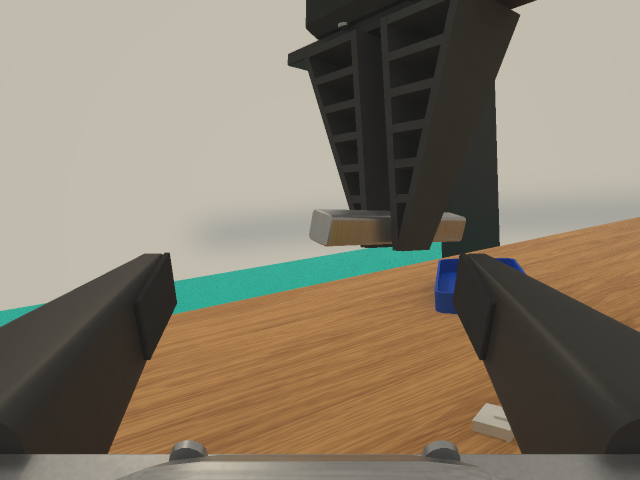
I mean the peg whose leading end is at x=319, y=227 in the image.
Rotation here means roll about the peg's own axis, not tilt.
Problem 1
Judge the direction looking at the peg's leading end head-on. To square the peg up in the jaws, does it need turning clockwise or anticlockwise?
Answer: anticlockwise

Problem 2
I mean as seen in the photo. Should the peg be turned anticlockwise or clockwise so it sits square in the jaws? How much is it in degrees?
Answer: anticlockwise, 14°

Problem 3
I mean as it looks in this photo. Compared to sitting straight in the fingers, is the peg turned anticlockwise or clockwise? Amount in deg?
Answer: clockwise, 14°

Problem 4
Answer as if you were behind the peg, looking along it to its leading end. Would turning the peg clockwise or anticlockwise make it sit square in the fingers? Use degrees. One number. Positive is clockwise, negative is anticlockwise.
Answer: 14
